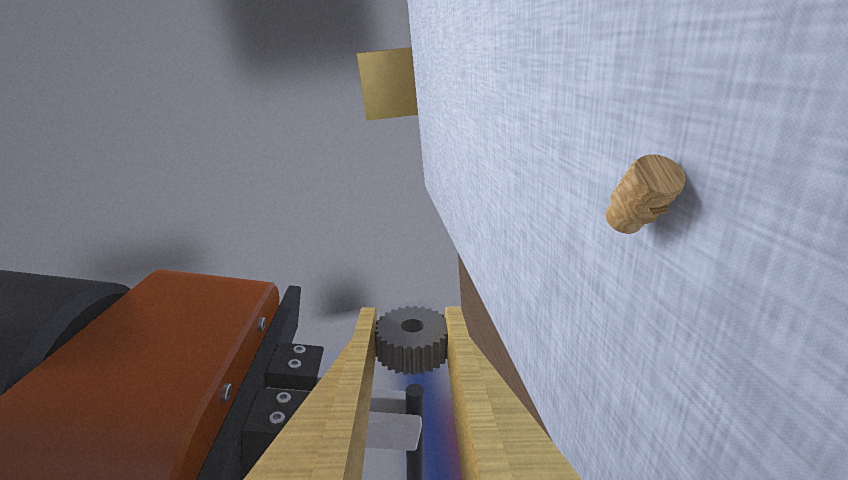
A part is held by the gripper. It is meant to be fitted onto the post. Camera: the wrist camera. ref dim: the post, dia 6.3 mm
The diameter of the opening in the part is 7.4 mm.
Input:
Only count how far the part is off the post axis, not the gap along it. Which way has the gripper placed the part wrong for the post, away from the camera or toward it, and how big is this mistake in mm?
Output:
Toward the camera, 1.2 mm.
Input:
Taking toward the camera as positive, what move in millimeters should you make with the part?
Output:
-1.2 mm
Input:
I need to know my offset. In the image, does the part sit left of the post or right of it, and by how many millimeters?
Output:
Left of it, 0.6 mm
